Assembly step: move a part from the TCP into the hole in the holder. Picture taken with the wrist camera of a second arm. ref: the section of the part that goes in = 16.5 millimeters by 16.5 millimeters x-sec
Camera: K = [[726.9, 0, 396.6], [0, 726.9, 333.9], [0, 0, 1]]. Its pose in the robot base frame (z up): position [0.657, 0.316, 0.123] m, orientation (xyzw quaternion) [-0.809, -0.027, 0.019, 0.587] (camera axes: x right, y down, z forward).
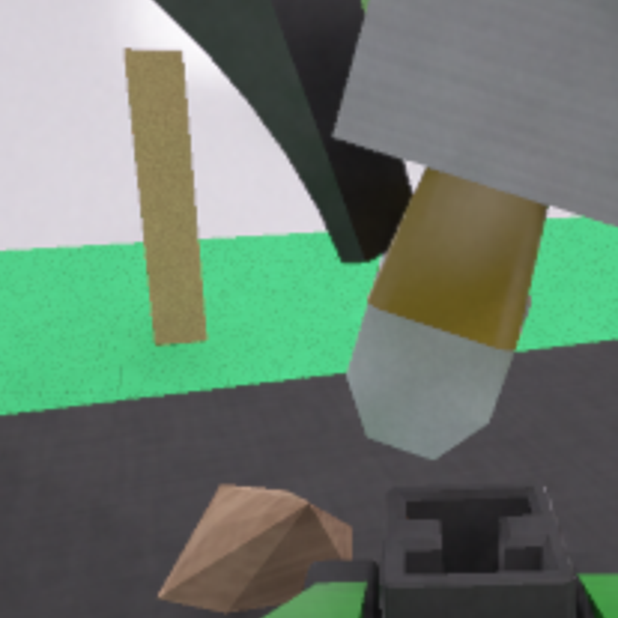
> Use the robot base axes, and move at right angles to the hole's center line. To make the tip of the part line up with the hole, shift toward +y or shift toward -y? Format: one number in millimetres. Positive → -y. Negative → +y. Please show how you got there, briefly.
Move to the right ≈ 7.9 mm, along [1.00, 0.03, 0.06]
Move away from the viewer ≈ 0.0 mm, along [-0.03, 1.00, 0.00]
y: 7.9 × 0.03 + 0.0 × 1.0 = 0.2 mm
So: -0.2
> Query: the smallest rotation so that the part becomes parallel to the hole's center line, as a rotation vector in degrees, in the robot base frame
[2, -20, 0]
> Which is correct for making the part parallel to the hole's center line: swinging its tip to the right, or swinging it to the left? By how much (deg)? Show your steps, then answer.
Tip at [404, 435]
30 mm back along its center line: [482, 201]
If it were straight, that would be at [391, 190]
The difference has a component of 90.9 px to the right
At about 8.96 px/mm, that's 90.9 / 8.96 = 10.1 mm
Its rear end leans asin(10.1 / 30) = 20° that way, so its tip points to the left
So: right, 20 deg
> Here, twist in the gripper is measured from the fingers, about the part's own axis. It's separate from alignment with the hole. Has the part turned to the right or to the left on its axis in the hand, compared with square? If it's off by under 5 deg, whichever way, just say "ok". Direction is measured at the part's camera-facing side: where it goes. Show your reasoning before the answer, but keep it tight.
Across its tip, its midline runs from [373, 424] to [436, 446]
Square in the fingers, that would run from [379, 420] to [431, 451]
So it's rolled about 28° to the right
So: right
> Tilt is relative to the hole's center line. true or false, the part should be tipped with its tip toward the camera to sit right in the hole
false
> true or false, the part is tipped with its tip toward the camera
true
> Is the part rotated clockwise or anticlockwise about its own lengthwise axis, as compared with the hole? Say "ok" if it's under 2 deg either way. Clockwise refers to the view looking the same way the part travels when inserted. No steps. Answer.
clockwise
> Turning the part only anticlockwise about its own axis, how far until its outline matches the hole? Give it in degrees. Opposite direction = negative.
+7
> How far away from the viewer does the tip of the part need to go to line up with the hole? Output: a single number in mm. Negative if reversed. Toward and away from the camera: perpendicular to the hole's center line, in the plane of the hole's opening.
0.0
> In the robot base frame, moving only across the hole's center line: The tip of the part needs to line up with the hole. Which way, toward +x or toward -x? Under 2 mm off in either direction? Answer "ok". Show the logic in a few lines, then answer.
Move to the right ≈ 7.9 mm, along [1.00, 0.03, 0.06]
Move away from the viewer ≈ 0.0 mm, along [-0.03, 1.00, 0.00]
x: 7.9 × 1.0 + 0.0 × -0.03 = 7.9 mm
So: +x
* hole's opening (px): [471, 527]
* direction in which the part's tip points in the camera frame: [-0.29, 0.92, 0.27]
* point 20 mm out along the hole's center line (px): [467, 382]
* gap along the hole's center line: 13.3 mm
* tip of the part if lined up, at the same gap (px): [468, 433]
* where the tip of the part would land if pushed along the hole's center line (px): [410, 528]
